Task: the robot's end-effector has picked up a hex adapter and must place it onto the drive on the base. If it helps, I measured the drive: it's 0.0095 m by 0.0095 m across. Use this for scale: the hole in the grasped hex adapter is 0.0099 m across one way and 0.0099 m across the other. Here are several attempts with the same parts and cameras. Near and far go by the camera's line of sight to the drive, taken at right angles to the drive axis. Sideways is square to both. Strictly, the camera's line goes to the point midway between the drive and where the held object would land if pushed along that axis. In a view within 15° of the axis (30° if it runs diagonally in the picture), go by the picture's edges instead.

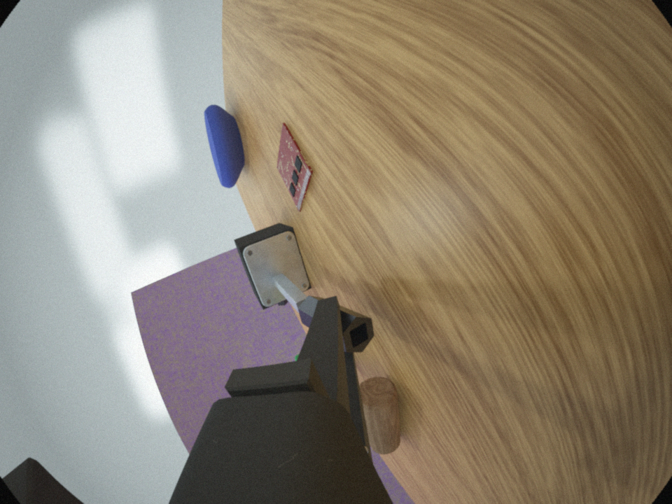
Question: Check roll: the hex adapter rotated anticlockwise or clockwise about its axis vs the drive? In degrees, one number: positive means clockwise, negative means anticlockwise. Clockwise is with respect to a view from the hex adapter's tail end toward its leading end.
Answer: 5.8
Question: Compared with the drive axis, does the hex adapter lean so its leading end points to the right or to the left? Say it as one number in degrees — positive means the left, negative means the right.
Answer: 8.5
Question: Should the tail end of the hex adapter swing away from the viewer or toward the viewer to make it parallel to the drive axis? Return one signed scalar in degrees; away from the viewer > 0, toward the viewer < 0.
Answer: 1.0
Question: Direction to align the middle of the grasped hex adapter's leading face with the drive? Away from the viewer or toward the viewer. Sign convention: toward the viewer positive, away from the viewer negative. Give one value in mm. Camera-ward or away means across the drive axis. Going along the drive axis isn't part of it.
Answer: -1.1
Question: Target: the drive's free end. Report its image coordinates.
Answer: [304, 306]

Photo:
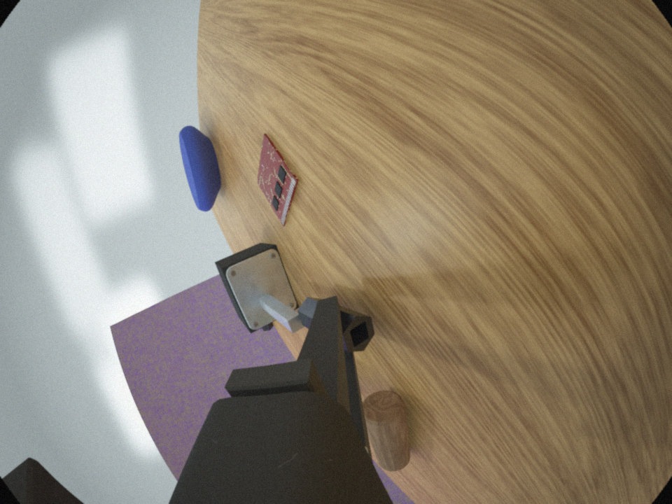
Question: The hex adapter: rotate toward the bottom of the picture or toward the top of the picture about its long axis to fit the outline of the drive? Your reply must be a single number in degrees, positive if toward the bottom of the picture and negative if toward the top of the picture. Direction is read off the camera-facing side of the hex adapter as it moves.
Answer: 3.4
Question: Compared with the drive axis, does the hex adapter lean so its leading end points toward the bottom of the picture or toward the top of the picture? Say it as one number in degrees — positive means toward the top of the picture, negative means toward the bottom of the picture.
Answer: -1.3
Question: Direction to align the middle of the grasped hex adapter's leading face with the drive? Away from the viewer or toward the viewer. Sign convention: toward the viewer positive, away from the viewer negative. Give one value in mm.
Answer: 2.9
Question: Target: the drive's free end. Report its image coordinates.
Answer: [296, 323]
